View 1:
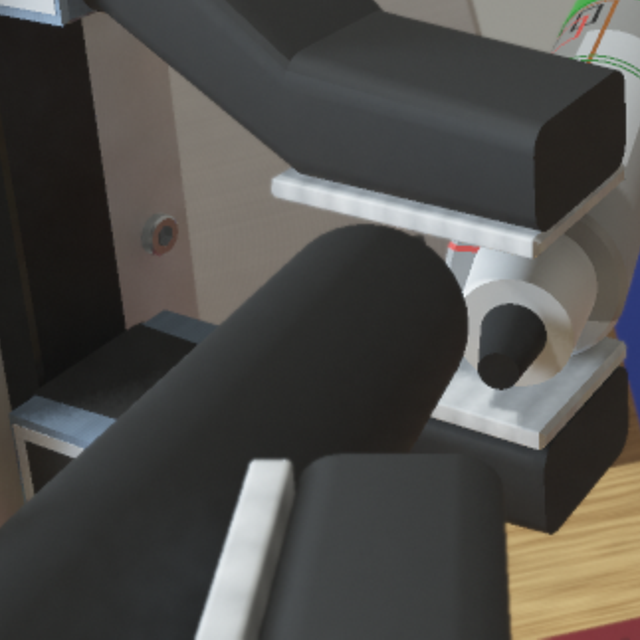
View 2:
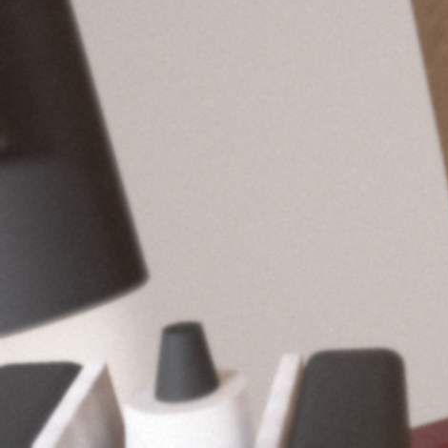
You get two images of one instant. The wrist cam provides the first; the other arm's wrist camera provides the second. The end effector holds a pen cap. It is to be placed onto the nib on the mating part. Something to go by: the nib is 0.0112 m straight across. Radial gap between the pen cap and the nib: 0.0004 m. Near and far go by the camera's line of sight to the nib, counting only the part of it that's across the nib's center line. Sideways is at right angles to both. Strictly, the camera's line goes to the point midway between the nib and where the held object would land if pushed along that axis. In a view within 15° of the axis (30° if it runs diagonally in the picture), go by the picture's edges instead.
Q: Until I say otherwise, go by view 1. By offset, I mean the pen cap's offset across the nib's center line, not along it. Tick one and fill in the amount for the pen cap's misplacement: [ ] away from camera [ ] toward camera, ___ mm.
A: Toward camera, 2.5 mm

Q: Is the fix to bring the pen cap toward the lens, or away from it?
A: Away from the lens, 2.5 mm.

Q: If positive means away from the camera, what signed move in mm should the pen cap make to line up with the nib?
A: +2.5 mm

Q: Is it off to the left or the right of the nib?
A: left

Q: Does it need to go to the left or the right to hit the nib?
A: right

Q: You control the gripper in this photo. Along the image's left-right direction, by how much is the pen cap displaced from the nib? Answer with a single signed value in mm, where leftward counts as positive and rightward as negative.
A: +10.5 mm

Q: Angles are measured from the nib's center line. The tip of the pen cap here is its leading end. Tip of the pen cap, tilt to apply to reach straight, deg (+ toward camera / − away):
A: 11°
